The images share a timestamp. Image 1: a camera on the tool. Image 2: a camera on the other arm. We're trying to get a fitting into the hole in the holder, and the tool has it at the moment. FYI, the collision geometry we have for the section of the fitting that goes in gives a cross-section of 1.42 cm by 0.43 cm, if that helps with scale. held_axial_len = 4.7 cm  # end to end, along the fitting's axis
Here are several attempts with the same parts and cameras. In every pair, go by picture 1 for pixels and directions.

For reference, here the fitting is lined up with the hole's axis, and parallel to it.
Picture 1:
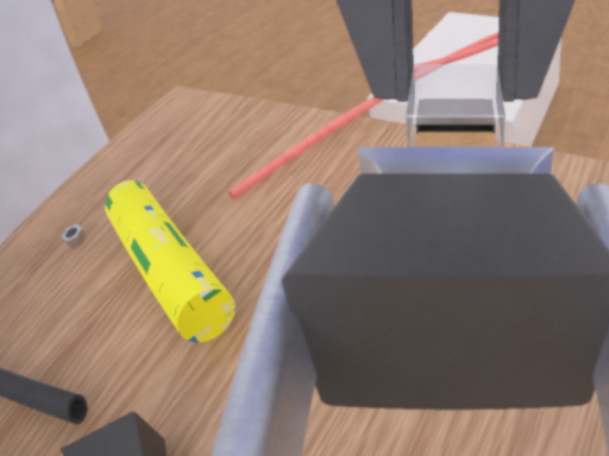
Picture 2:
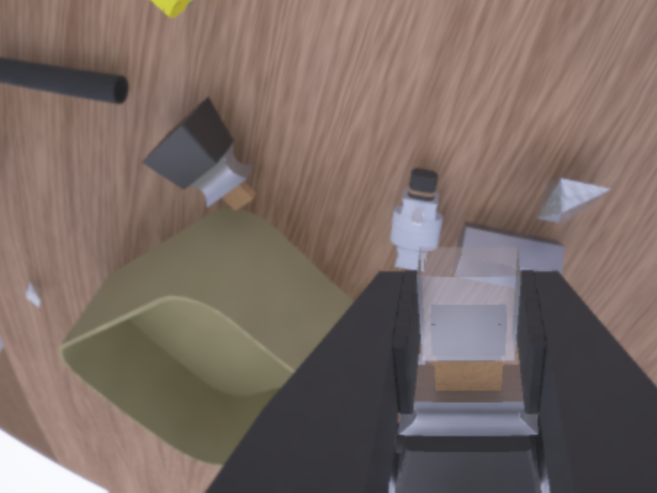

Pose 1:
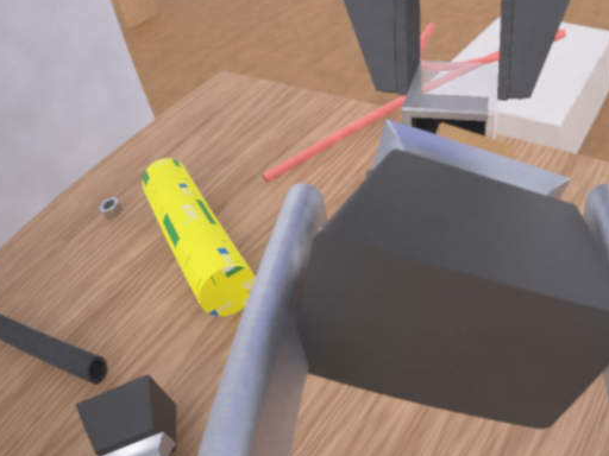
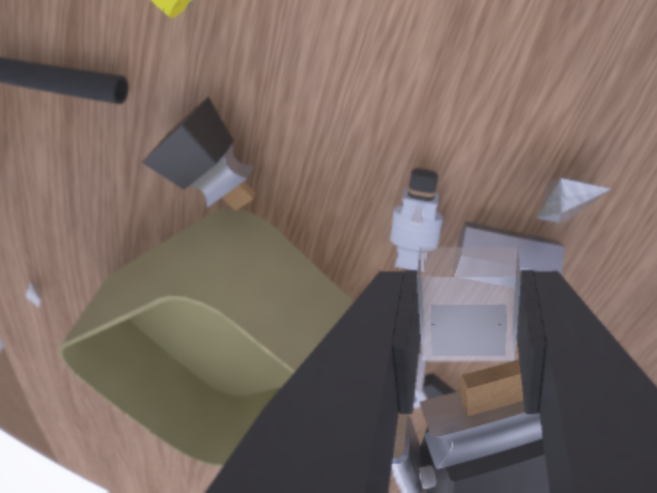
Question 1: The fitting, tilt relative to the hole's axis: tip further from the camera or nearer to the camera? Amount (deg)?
1° further

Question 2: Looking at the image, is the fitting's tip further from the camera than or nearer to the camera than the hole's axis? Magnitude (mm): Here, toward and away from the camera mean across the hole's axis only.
2.5 mm nearer
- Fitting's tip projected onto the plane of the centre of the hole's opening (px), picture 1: (476, 124)
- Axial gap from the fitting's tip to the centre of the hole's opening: 7.1 mm

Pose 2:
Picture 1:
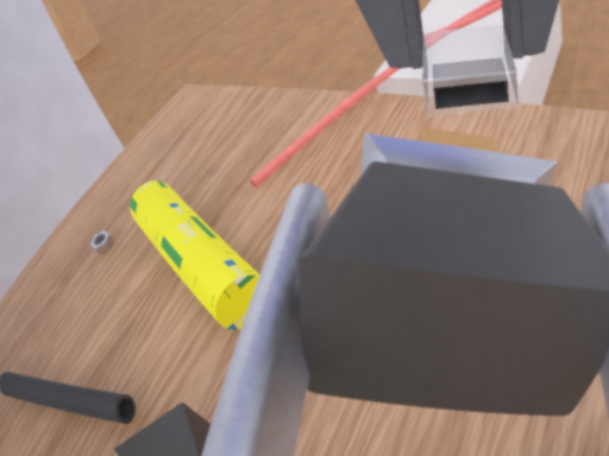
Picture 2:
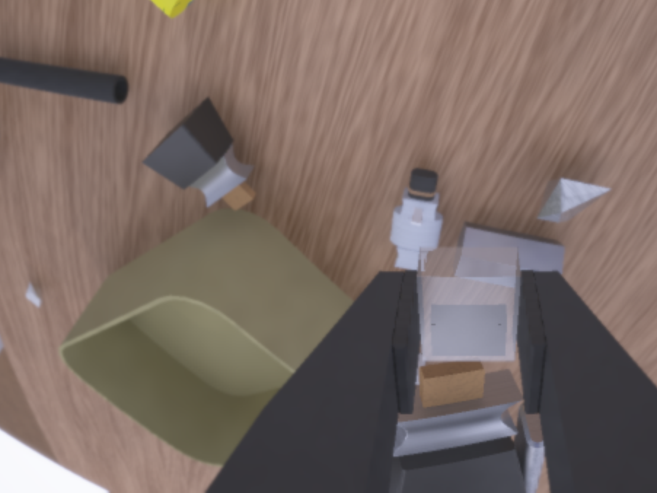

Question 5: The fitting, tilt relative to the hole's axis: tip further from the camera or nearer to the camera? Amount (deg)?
3° further

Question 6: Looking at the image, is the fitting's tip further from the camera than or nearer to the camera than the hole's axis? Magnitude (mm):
3.3 mm further
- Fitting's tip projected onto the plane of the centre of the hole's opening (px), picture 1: (454, 110)
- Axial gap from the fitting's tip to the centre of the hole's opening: 11.1 mm

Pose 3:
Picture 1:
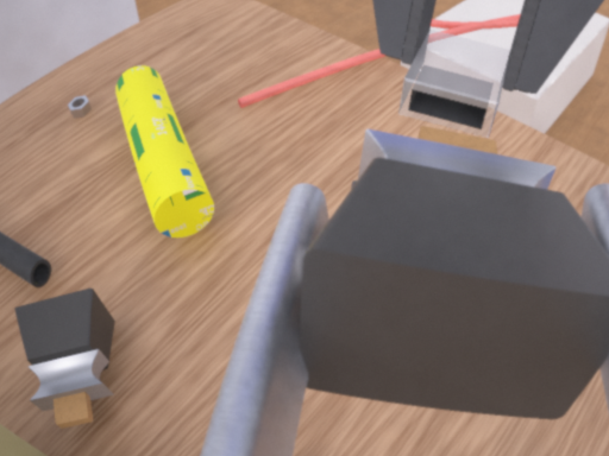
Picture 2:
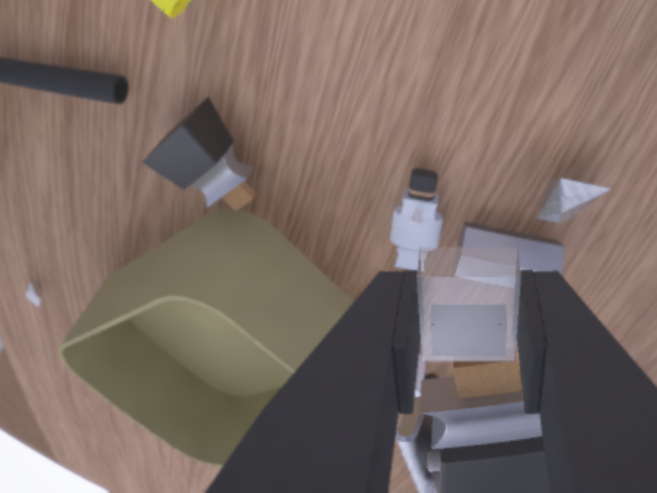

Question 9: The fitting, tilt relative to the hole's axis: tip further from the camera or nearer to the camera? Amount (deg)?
6° further

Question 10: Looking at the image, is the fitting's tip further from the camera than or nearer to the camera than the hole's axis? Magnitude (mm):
2.1 mm further
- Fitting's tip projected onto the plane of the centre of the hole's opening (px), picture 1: (461, 123)
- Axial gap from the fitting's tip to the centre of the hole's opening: 6.3 mm

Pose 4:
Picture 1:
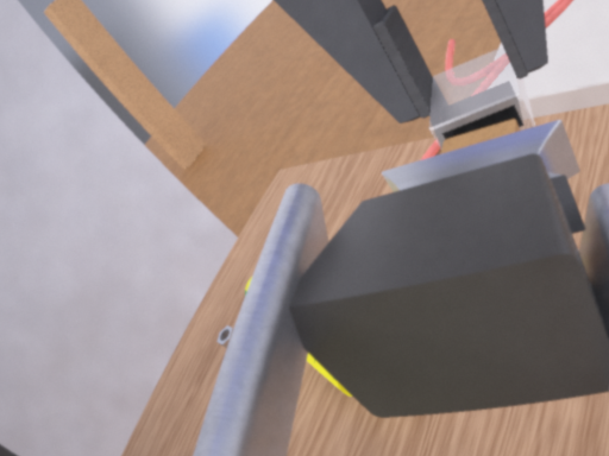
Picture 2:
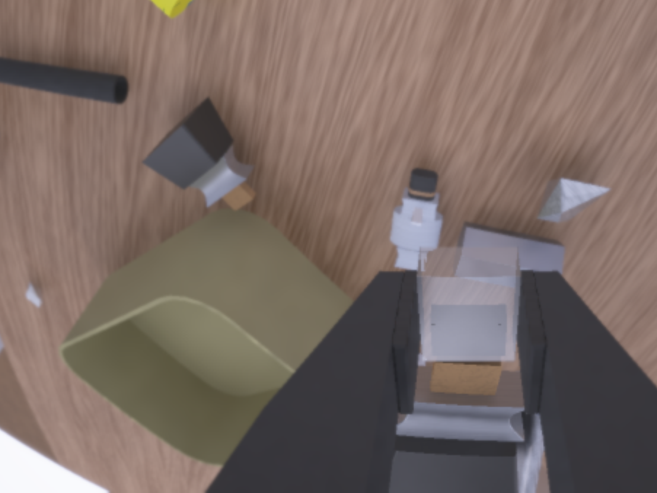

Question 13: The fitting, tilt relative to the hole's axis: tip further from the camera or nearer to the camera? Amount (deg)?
2° nearer

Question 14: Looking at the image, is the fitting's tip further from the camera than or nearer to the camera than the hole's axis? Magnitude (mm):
0.1 mm nearer
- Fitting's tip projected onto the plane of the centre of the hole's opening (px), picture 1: (482, 129)
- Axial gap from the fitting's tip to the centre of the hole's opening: 3.3 mm

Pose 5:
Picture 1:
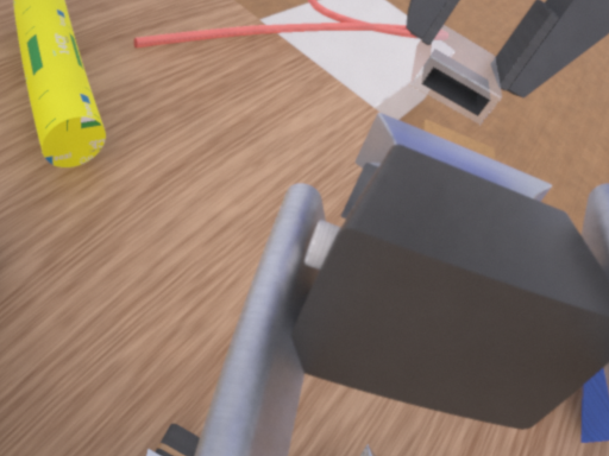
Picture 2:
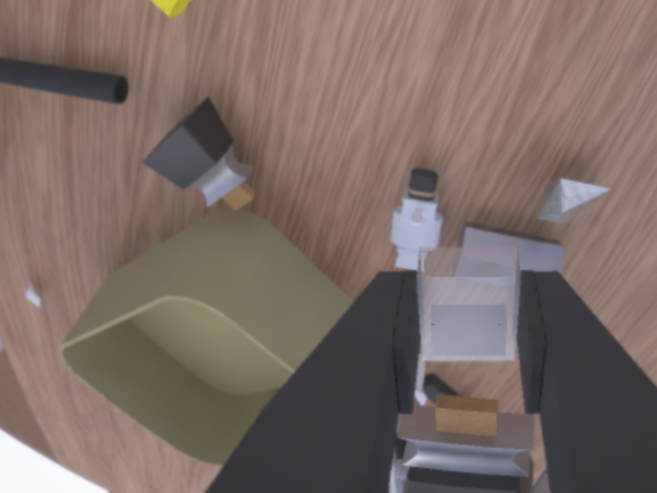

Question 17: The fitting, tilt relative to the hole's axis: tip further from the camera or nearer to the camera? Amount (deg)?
0°

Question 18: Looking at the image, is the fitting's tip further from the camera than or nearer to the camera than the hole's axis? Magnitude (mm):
0.1 mm nearer
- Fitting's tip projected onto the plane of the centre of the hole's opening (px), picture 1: (454, 91)
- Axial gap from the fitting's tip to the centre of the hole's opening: 21.0 mm
